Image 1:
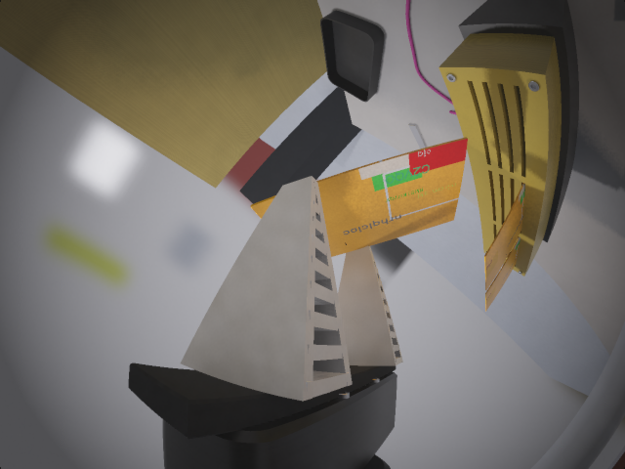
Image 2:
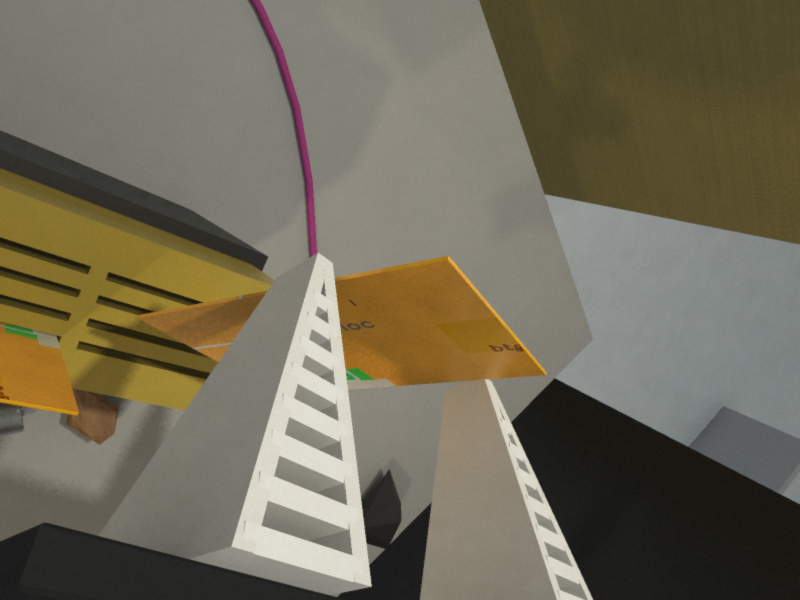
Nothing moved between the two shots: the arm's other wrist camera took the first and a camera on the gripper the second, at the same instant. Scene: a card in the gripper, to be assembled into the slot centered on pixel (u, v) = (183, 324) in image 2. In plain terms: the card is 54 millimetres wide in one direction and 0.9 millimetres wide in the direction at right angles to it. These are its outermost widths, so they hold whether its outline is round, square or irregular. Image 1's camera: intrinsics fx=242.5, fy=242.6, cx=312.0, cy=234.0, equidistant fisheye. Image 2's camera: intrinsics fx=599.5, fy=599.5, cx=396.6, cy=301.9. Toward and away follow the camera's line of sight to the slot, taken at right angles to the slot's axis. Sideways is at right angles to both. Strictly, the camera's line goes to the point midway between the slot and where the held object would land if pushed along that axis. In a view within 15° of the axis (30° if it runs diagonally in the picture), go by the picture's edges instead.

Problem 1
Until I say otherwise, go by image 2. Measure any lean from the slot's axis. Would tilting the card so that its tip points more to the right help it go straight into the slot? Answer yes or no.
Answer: yes
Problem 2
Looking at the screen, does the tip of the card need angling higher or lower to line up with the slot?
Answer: Higher
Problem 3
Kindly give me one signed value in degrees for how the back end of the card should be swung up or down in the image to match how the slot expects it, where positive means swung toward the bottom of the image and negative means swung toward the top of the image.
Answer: +17°
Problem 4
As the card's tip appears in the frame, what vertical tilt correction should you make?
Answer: Tip tilted up
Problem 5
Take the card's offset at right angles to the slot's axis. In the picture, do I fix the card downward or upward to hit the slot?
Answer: Fix it downward in the picture.
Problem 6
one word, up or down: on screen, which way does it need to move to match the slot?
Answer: down
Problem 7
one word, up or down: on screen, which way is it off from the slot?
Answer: up
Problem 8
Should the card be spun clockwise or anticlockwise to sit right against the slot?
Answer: anticlockwise
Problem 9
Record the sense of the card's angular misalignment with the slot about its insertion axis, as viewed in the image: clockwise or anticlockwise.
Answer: clockwise
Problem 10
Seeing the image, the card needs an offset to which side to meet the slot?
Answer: The right
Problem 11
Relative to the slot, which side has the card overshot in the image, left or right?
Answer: Left
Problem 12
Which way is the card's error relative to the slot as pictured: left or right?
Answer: Left
